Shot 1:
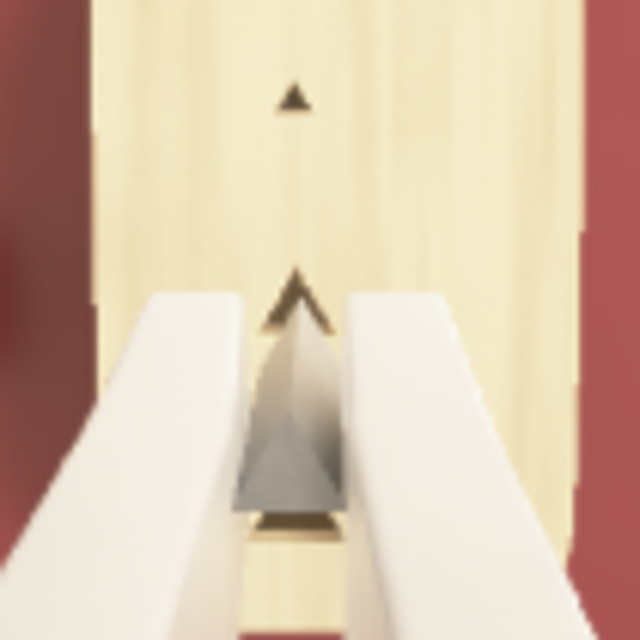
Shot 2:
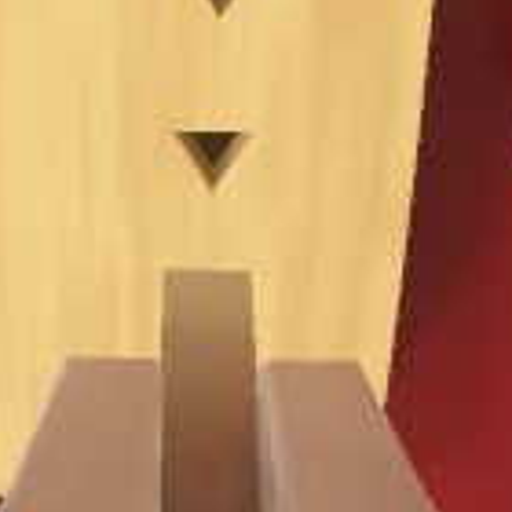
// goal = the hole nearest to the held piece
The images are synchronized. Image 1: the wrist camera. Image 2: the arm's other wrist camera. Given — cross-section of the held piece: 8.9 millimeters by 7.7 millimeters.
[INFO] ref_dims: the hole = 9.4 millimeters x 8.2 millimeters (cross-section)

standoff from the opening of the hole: 25.8 mm
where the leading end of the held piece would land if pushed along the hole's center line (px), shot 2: [204, 160]
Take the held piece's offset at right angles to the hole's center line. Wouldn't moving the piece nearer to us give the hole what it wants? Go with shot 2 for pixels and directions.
Yes
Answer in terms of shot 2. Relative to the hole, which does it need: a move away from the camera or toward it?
toward
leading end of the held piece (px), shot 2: [206, 289]
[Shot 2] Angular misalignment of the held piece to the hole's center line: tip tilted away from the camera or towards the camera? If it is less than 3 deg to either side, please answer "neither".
neither
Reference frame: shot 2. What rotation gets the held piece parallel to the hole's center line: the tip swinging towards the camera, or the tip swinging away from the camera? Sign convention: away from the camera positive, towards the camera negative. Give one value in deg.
0
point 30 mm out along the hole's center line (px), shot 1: [288, 364]
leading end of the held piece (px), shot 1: [301, 345]
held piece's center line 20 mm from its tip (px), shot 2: [208, 418]
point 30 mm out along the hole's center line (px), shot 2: [219, 305]
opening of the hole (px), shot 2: [215, 153]
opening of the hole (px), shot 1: [295, 312]
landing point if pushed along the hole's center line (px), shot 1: [305, 304]
